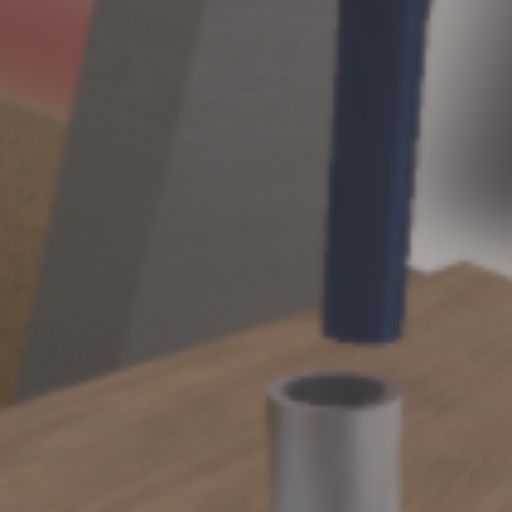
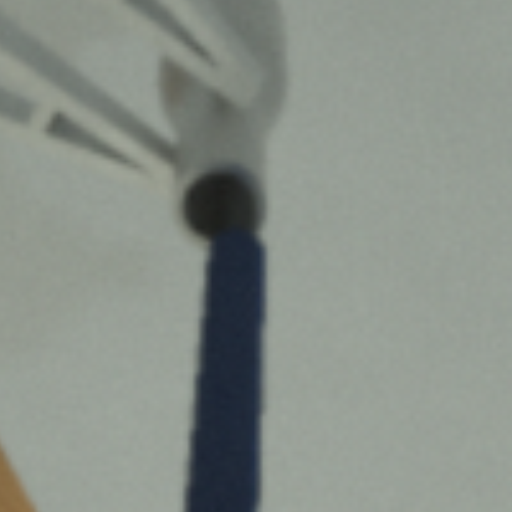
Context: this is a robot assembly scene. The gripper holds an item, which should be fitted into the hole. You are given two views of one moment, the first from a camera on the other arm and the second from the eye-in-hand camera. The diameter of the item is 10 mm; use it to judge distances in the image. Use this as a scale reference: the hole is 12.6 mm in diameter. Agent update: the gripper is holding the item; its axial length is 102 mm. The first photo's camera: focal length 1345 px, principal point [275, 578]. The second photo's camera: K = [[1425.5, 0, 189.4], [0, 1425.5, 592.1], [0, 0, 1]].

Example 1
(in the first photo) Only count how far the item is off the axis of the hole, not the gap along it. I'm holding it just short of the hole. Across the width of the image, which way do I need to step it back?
To the left.
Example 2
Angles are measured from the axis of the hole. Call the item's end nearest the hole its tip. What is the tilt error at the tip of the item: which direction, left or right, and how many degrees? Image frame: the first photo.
Left, 3°
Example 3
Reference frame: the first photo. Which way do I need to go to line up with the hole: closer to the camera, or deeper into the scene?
Closer to the camera.
